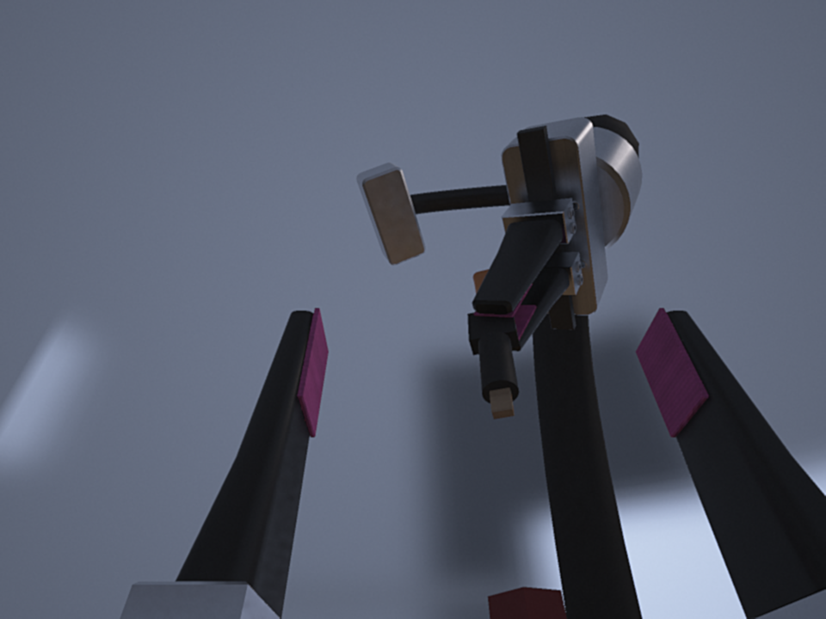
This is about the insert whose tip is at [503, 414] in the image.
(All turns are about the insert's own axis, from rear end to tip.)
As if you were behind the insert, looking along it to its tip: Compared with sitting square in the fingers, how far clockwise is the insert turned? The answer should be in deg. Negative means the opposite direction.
1
